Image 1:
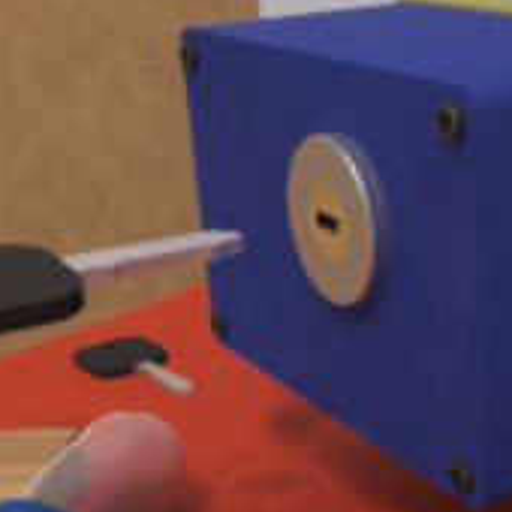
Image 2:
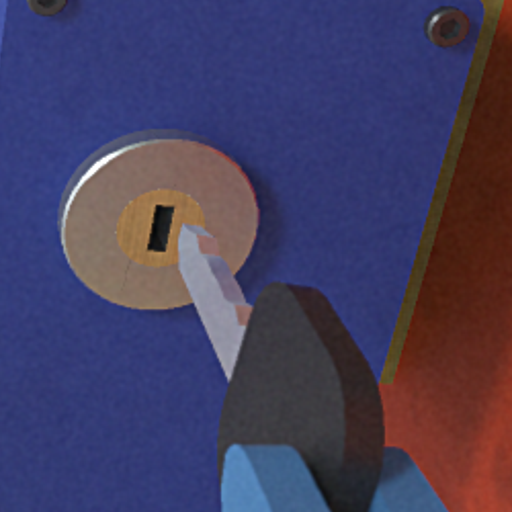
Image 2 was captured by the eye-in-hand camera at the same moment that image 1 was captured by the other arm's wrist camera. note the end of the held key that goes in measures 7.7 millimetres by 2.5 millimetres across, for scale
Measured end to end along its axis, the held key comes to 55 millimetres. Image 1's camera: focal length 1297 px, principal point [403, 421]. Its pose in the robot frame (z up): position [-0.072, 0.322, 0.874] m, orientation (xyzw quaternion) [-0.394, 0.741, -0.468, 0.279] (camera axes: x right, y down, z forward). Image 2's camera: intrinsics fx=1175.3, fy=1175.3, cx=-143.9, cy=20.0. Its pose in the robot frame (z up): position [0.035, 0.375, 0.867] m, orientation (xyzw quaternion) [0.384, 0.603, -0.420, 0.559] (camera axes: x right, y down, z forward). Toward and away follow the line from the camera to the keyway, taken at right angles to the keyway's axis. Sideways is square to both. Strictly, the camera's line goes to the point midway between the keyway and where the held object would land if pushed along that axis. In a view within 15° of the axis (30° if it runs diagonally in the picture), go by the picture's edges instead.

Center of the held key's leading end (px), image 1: [239, 241]
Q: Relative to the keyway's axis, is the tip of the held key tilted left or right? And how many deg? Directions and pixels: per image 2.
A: Right, 0.3 deg
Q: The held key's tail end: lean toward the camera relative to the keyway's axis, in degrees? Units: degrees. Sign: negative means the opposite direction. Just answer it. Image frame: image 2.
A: 2.7
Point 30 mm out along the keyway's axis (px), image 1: [169, 255]
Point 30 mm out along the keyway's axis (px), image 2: [214, 347]
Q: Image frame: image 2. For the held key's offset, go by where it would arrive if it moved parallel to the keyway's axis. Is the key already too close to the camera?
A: Yes
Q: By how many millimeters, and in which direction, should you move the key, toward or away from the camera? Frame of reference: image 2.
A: 12.7 mm away from the camera
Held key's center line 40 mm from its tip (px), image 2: [284, 427]
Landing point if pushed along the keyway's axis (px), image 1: [362, 216]
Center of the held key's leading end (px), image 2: [190, 232]
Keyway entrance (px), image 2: [160, 228]
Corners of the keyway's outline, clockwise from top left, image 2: [155, 204], [175, 206], [165, 252], [146, 250]
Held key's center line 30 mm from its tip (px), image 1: [58, 275]
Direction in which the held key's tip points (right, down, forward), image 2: [0.03, -0.32, 0.95]
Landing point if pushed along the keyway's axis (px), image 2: [150, 153]
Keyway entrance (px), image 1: [327, 222]
